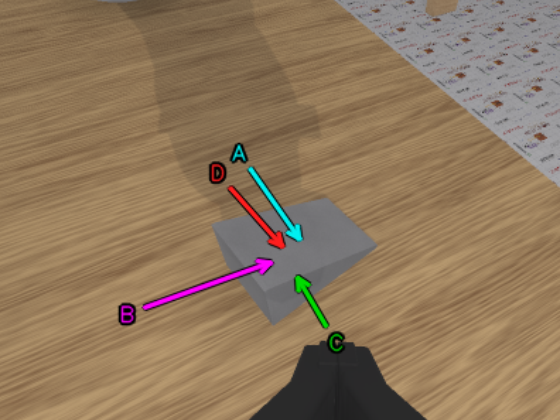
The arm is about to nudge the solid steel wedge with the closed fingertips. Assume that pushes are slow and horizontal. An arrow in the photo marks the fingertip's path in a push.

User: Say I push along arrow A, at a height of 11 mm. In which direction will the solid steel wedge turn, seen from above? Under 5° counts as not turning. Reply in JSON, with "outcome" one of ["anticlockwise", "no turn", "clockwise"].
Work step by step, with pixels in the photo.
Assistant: The push goes from (250, 169) to (299, 238).
In the photo, it goes mostly down.
The center of mass is at (286, 253).
The push's line passes right of the center of mass.
Pushing down, right of the center of mass, turns it clockwise.
Answer: {"outcome": "clockwise"}
